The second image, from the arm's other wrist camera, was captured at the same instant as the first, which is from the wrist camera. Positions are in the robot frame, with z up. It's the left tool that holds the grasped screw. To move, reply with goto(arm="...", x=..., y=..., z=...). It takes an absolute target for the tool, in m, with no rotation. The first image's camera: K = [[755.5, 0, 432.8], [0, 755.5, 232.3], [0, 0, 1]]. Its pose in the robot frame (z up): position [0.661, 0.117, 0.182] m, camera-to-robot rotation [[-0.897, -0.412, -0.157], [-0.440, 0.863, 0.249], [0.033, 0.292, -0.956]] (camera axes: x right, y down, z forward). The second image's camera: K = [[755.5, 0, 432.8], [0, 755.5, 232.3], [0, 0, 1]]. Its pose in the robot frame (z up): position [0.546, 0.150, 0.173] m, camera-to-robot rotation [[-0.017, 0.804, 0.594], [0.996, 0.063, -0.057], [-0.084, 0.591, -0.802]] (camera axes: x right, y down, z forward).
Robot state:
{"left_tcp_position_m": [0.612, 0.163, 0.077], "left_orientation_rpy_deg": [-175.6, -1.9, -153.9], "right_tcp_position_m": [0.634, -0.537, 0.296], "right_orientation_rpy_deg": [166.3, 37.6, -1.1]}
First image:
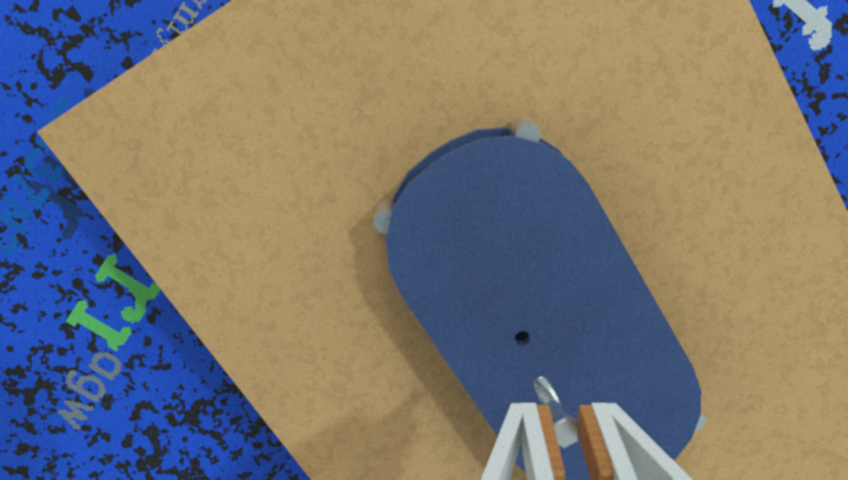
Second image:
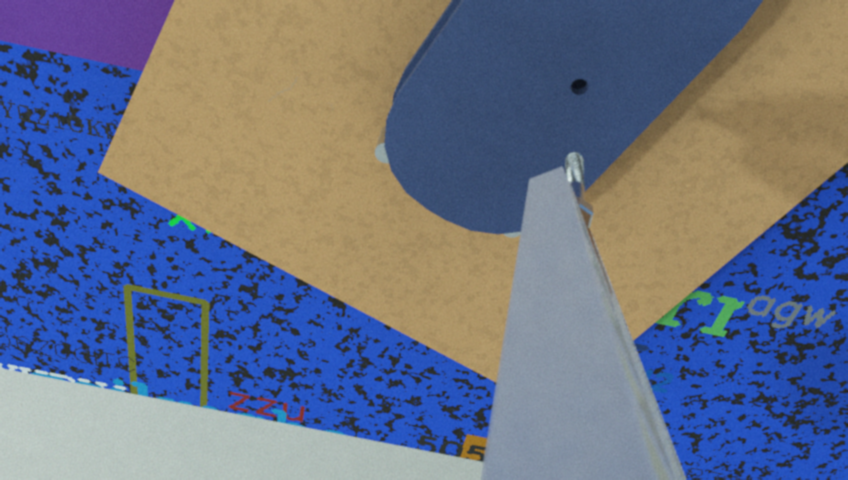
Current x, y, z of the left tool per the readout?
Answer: [0.612, 0.163, 0.077]
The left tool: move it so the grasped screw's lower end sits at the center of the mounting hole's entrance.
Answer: goto(arm="left", x=0.611, y=0.165, z=0.052)
